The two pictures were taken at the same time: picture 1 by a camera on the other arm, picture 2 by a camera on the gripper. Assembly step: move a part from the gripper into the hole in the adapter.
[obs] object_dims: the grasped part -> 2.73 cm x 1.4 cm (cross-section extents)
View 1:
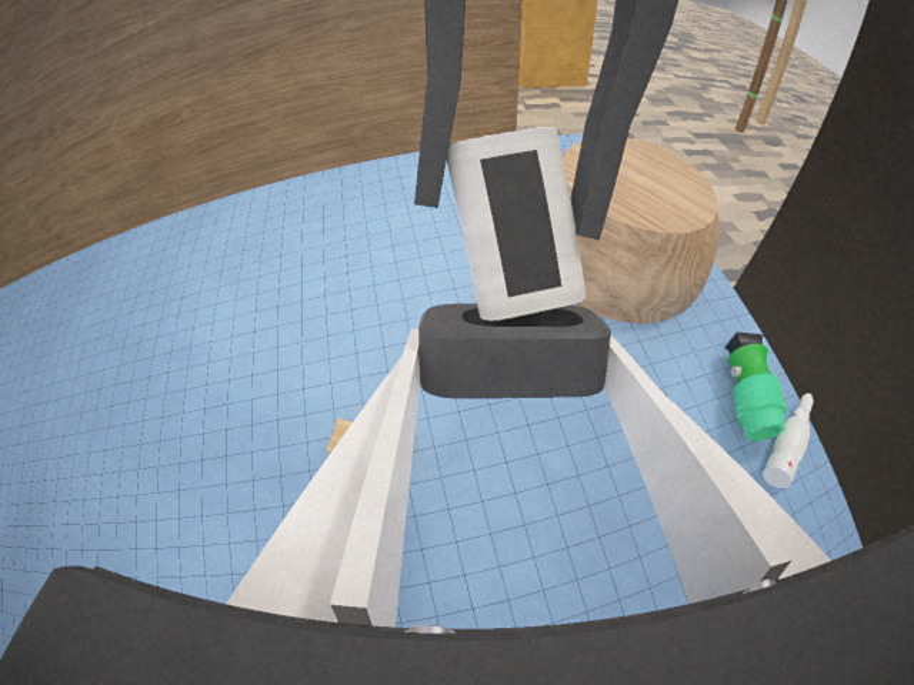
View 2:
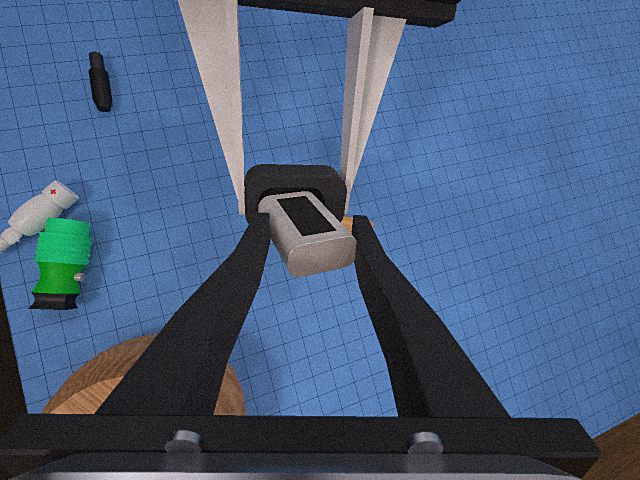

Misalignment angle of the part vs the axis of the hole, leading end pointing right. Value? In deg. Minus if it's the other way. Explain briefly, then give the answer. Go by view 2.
Leading end at (287, 207)
30 mm back along its center line: (311, 239)
If it were straight, that would be at (295, 239)
The difference has a component of 15.6 px right
At about 2.61 px/mm, that's 15.6 / 2.61 = 6.0 mm
Its back end leans asin(6.0 / 30) = 12° that way, so its leading end points left
Final answer: -12

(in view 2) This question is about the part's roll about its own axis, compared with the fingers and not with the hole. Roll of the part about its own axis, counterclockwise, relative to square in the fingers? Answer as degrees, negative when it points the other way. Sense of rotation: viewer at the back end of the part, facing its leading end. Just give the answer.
-1

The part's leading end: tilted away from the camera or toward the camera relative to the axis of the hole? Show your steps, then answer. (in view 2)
Leading end at (287, 207)
30 mm back along its center line: (311, 239)
If it were straight, that would be at (295, 239)
The difference has a component of 4.6 px away from the camera
At about 2.24 px/mm, that's 4.6 / 2.24 = 2.1 mm
Its back end leans asin(2.1 / 30) = 4° that way, so its leading end points toward the camera
Final answer: Toward

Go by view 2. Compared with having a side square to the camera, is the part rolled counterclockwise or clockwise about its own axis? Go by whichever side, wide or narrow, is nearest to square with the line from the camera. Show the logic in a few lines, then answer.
Across its leading end, its midline runs from (258, 211) to (315, 203)
Square to the camera, that would run from (263, 224) to (311, 189)
So it's rolled about 32° clockwise
Final answer: Clockwise

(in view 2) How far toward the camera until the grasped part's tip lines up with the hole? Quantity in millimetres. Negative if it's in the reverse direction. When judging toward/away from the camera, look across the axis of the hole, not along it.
-1.0

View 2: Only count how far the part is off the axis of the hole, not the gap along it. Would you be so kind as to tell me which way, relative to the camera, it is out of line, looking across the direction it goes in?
Toward the camera

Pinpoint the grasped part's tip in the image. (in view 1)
(532, 305)

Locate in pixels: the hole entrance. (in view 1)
(522, 316)

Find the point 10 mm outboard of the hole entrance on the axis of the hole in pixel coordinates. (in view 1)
(524, 278)

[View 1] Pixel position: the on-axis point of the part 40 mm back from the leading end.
(502, 148)

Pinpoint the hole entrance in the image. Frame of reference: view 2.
(292, 205)

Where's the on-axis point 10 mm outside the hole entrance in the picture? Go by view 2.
(294, 214)

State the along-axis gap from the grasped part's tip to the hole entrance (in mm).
3.0 mm

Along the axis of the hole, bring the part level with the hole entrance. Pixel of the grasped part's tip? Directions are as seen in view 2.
(287, 204)

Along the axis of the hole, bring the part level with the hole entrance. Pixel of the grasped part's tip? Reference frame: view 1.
(532, 316)

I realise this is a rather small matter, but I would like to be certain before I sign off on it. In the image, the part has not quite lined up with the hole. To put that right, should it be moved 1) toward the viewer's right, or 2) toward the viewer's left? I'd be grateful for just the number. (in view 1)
2

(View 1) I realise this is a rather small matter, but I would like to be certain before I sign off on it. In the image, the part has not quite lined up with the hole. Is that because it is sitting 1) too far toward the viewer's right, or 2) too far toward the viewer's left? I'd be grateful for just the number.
1
